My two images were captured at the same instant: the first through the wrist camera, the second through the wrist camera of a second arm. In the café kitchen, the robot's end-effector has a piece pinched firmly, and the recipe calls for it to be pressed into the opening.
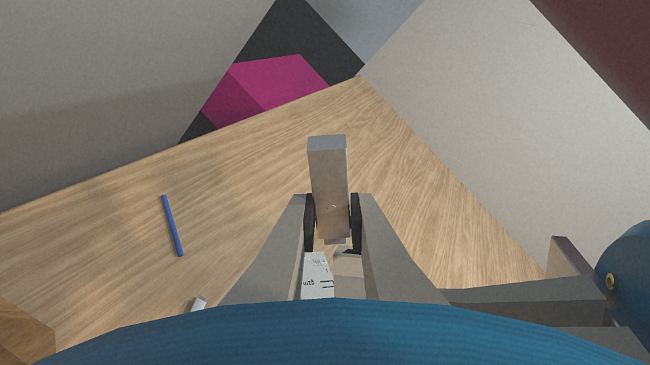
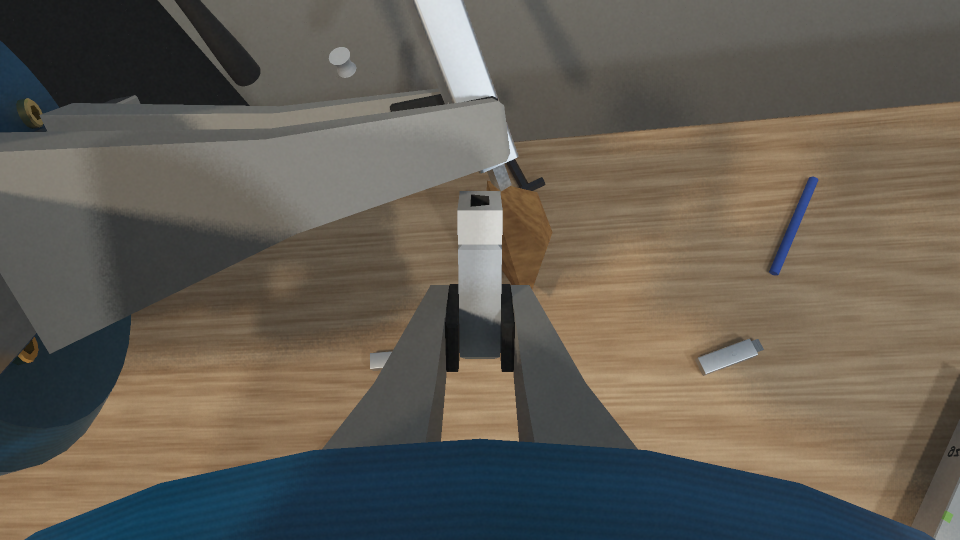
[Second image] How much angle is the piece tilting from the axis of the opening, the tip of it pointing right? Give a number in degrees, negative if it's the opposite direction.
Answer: 20.8

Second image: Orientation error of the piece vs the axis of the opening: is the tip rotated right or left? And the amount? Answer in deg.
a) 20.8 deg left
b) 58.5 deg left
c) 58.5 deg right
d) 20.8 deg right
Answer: d

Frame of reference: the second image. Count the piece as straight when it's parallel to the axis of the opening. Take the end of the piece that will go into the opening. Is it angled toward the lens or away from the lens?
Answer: Away from the lens

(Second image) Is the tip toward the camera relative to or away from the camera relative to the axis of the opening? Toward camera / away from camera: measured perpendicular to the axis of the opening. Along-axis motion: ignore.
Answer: Away

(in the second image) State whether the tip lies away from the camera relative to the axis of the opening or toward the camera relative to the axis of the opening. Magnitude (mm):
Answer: Away, 7.4 mm

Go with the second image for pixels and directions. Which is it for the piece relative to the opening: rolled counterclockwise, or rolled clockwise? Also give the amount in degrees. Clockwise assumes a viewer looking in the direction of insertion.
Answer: Counterclockwise, 14.4 deg

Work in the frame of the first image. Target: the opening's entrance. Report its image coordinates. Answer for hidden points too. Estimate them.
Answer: [355, 251]

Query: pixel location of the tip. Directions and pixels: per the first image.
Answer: [335, 241]

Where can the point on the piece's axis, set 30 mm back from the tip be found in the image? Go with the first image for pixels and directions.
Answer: [328, 160]

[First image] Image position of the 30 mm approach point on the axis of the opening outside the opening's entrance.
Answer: [354, 151]

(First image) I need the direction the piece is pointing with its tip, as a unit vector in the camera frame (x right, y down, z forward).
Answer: [0.08, 0.81, 0.58]

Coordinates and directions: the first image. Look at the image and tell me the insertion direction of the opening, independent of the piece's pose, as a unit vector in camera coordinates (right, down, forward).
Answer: [0.03, 0.97, 0.26]

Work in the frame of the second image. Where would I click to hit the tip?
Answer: [502, 185]

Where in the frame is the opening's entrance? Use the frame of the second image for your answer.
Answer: [480, 200]

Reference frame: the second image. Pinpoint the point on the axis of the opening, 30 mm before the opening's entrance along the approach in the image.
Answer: [480, 14]

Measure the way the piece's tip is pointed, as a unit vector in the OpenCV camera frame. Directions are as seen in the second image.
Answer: [0.36, 0.84, 0.42]

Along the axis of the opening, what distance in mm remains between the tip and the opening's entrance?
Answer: 0.8 mm

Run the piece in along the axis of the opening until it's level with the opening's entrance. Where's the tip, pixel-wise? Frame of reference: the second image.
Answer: [502, 189]

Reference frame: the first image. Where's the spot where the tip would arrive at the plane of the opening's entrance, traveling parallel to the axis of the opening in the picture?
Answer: [335, 243]

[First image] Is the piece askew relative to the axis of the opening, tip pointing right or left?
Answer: Right

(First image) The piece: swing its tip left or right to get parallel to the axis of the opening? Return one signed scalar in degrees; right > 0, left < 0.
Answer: -1.9
